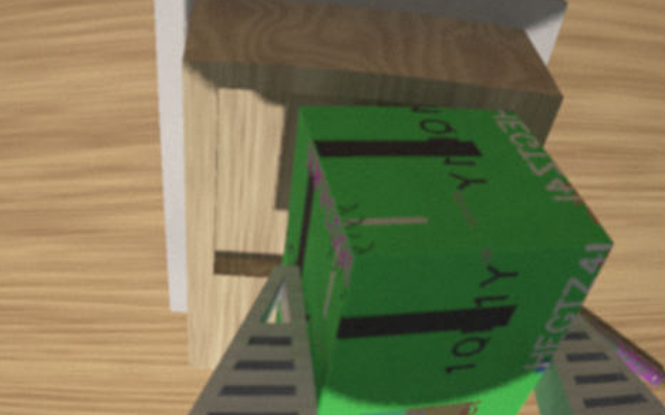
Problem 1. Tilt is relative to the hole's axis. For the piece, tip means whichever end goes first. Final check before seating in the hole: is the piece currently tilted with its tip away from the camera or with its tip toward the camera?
It is tilted with its tip 4.2° away from the camera.

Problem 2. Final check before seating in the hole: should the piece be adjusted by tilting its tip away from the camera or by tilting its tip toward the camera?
It should be adjusted by tilting its tip 4.2° toward the camera.

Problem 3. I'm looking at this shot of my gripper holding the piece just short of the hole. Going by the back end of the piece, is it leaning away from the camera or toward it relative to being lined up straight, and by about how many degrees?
Toward the camera, 4.2°

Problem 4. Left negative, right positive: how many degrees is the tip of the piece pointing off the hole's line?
-9.6°

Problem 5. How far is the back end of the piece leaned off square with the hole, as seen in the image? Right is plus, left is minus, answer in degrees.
9.6°

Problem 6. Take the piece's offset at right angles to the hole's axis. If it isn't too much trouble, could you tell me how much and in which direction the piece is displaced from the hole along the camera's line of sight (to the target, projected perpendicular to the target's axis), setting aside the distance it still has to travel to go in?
2.7 mm toward the camera

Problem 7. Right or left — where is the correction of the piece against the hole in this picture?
Left

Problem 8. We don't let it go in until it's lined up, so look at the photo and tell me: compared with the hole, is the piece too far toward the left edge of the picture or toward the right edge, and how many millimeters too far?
Toward the right edge, 15.5 mm

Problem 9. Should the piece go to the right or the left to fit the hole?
It should go to the left.
